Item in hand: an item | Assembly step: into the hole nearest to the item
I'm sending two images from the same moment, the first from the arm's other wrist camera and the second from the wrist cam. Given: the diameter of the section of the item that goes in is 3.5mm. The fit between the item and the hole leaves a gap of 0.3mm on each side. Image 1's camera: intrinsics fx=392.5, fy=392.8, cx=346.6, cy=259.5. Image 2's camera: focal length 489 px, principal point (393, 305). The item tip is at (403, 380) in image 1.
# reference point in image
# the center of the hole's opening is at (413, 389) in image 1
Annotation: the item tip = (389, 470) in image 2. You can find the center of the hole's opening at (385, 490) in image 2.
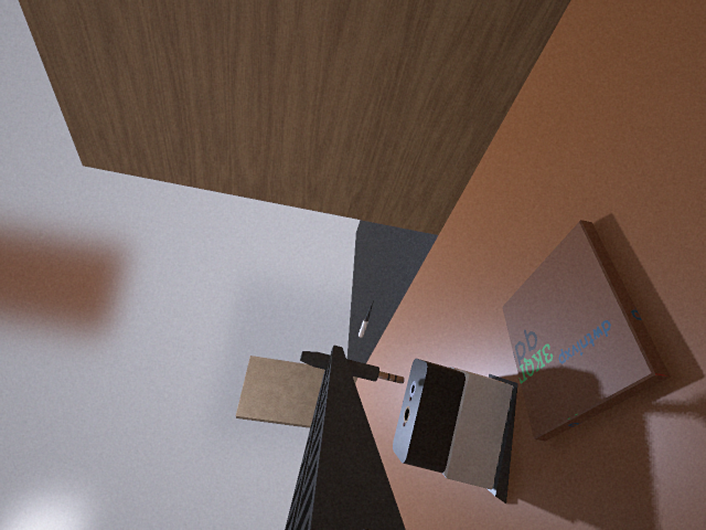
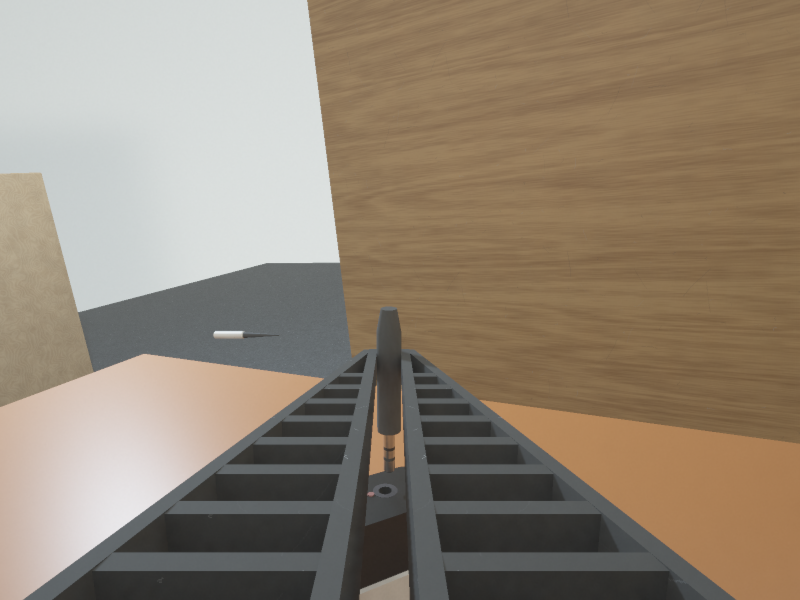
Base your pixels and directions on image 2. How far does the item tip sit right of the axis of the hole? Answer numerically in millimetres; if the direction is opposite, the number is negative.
1.3

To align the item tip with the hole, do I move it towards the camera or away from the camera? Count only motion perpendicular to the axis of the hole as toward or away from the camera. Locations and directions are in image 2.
towards

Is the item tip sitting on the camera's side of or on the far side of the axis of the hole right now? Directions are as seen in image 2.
far side

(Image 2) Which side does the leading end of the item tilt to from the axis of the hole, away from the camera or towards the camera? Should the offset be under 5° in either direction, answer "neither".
neither

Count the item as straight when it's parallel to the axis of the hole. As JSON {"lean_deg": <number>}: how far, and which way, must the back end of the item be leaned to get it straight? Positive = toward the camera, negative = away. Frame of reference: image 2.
{"lean_deg": -2.8}
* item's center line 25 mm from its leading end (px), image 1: (355, 369)
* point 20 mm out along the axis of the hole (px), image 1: (374, 378)
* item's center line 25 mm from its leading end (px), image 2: (389, 396)
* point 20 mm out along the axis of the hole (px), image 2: (385, 429)
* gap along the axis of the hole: 5.0 mm
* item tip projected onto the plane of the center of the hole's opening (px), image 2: (389, 485)
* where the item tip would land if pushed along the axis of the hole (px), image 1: (413, 383)
